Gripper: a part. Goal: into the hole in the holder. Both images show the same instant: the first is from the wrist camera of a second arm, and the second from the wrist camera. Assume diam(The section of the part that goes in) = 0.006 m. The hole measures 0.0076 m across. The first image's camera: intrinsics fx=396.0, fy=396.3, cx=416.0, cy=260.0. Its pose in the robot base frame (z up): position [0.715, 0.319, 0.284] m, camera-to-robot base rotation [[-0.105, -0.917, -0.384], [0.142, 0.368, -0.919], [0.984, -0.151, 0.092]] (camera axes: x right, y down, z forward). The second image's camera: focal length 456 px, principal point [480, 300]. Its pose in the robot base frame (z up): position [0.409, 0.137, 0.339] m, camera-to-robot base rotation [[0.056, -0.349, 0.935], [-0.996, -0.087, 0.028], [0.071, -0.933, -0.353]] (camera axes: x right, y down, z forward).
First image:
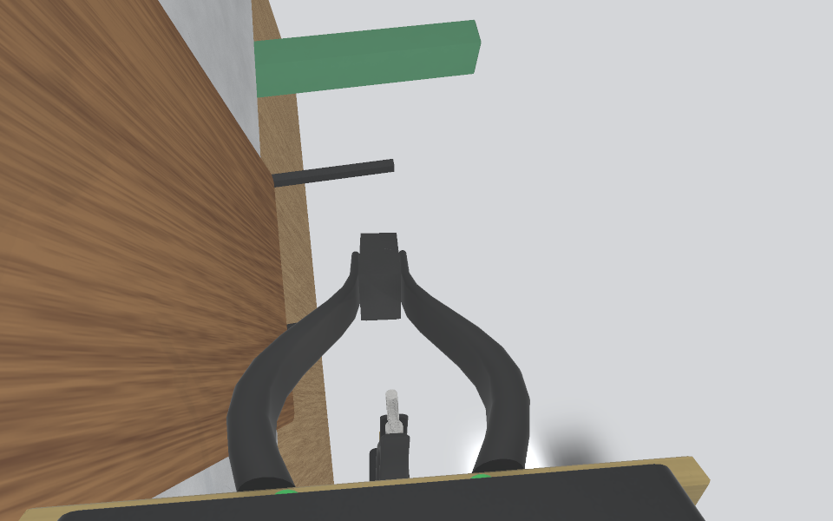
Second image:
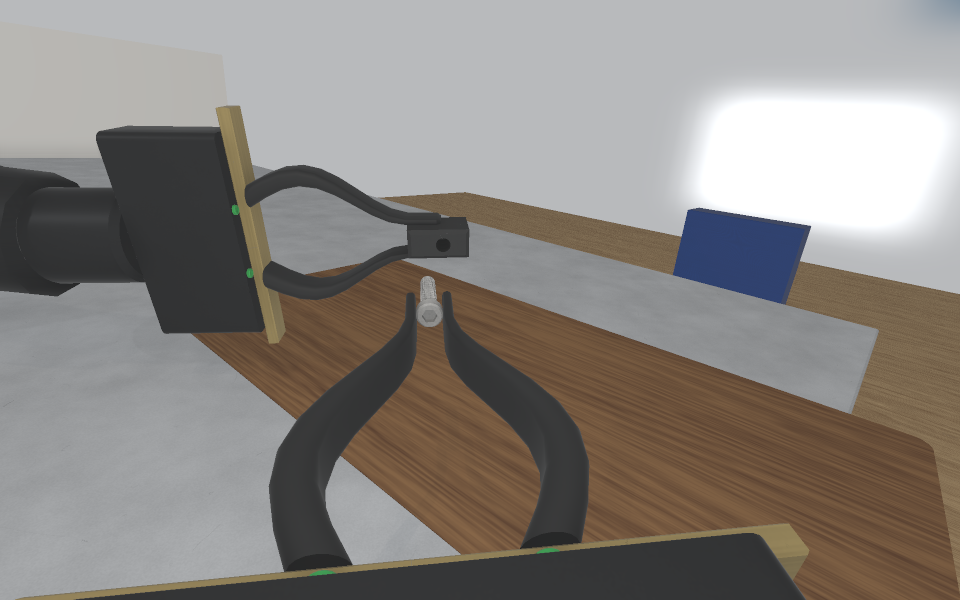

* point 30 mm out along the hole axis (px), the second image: [446, 268]
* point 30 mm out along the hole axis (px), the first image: [381, 346]
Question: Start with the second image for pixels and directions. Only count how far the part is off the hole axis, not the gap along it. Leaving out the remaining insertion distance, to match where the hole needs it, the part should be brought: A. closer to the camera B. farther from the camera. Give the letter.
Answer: B
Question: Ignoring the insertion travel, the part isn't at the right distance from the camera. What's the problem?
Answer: It's too close to the camera.
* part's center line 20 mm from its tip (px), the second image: [428, 303]
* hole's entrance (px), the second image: [443, 245]
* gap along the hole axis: 53.5 mm
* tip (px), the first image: [391, 393]
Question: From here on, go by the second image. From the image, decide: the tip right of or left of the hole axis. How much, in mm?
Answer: left, 8.3 mm
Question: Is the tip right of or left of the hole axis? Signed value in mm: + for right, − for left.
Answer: -8.3
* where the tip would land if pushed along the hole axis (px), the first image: [390, 307]
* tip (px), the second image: [427, 282]
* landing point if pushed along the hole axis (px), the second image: [426, 238]
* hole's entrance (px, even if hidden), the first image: [380, 295]
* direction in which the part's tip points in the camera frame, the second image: [-0.13, -0.41, 0.90]
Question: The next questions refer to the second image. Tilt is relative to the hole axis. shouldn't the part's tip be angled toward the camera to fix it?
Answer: yes
